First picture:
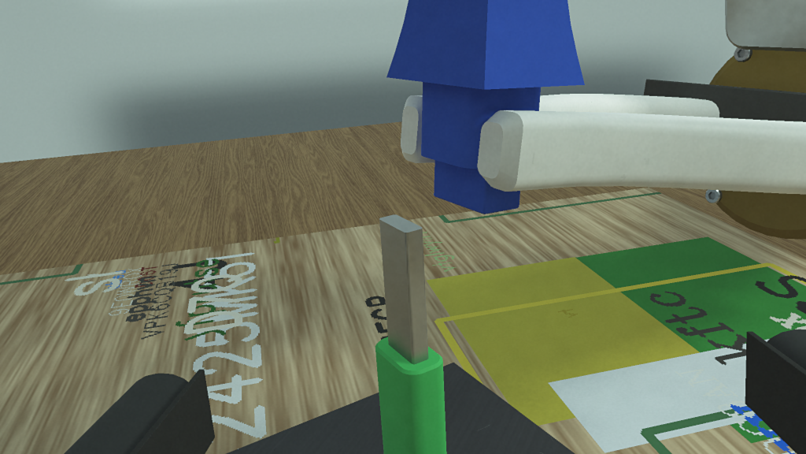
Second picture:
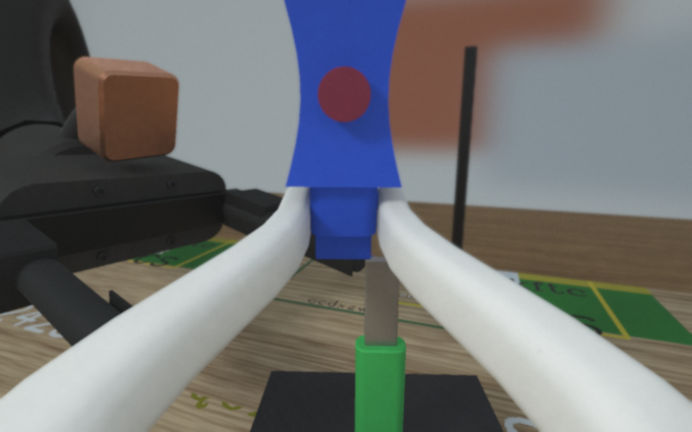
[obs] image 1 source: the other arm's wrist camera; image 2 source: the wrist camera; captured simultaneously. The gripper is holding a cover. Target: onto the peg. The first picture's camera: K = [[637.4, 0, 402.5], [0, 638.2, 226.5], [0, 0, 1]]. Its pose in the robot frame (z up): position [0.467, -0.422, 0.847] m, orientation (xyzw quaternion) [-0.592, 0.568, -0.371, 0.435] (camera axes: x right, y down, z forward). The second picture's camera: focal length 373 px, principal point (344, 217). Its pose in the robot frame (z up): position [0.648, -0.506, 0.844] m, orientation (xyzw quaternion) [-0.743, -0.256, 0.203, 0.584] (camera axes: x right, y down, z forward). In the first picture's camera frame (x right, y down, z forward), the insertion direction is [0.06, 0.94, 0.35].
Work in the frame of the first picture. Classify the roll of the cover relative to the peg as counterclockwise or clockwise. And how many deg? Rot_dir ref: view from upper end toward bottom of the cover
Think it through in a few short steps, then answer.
Across its bottom, its midline runs from (456, 205) to (492, 199)
Matched to the peg, that would run from (456, 205) to (493, 199)
So it's rolled about 2° counterclockwise
=> Counterclockwise, 2°
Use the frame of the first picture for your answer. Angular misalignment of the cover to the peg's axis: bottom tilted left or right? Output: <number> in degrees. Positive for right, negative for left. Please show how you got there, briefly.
Bottom at (475, 202)
30 mm back along its center line: (483, 39)
If it were straight, that would be at (472, 40)
The difference has a component of 11.6 px right
At about 5.67 px/mm, that's 11.6 / 5.67 = 2.0 mm
Its upper end leans asin(2.0 / 30) = 4° that way, so its bottom points left
=> -4
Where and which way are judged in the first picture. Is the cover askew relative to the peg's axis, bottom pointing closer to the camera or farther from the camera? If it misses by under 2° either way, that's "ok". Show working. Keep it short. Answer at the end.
If it were straight, the cover would be seen about 72° from end-on
It's seen about 75° from end-on
Its upper end leans 75 - 72 = 3° farther from the camera, so its bottom points closer to the camera
=> Closer
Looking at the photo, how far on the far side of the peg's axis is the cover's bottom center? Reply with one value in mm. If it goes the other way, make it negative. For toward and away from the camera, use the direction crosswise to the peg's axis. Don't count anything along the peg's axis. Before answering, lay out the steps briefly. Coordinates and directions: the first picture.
The first picture: bottom at (475, 202), peg at (400, 223)
The second picture: bottom at (343, 253), peg at (382, 259)
Let g be the gap along the axis, d the offset away from the first picture's camera, and s the offset to the right in the first picture
s ≈ 14.9 mm
In the first picture it looks 3.2 mm out along the axis: 0.94 g + 0.34 d - 0.02 s = 3.2
In the second picture it looks -11.4 mm across the axis (right is positive): 0.87 d - 0.49 s = -11.4
Solving: g = 5.4 mm, d = -4.7 mm
=> -4.7
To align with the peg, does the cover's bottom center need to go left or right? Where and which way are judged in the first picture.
Left
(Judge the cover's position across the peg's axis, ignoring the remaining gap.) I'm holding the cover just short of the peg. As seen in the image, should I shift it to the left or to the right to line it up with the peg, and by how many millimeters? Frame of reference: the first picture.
To the left, 14.9 mm
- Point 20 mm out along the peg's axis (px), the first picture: (394, 125)
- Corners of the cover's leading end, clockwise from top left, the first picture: (432, 196), (467, 191), (520, 208), (483, 215)
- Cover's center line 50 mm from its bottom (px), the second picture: (344, 70)
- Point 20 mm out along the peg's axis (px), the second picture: (383, 198)
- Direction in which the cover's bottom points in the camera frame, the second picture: [-0.01, 0.95, 0.32]
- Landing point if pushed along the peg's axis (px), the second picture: (343, 270)
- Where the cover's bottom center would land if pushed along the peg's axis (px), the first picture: (475, 228)
